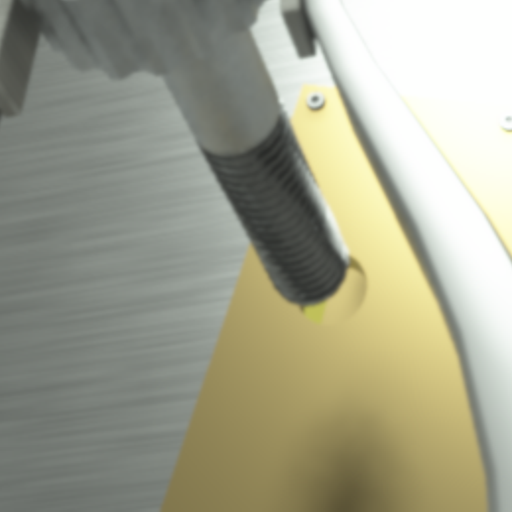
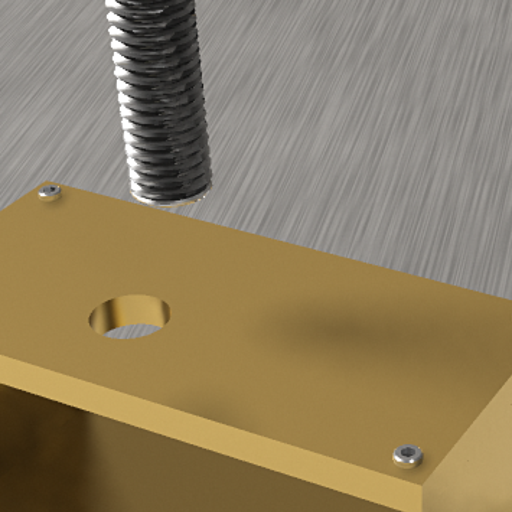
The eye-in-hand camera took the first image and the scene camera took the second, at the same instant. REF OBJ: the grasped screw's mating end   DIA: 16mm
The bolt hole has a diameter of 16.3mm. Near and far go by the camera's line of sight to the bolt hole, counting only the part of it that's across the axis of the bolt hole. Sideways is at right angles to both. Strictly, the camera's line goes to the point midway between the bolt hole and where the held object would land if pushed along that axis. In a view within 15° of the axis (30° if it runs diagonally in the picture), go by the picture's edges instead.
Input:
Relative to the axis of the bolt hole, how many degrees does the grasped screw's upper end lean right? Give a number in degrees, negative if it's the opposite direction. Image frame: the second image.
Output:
0
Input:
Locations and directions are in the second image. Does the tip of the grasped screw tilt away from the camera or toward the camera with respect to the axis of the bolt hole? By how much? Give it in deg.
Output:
0°
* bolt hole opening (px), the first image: (331, 287)
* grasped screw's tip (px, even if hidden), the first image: (310, 267)
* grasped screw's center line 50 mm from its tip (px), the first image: (235, 112)
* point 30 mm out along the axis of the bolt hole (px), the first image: (296, 212)
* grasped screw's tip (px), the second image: (171, 189)
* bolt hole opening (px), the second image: (130, 316)
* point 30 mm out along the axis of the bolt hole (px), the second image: (111, 182)
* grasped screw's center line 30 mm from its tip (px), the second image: (155, 40)
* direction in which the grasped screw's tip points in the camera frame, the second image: [0.00, 0.83, 0.56]
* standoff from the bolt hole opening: 28.2 mm
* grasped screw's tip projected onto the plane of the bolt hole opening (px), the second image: (186, 314)
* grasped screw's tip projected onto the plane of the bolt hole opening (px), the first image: (343, 336)
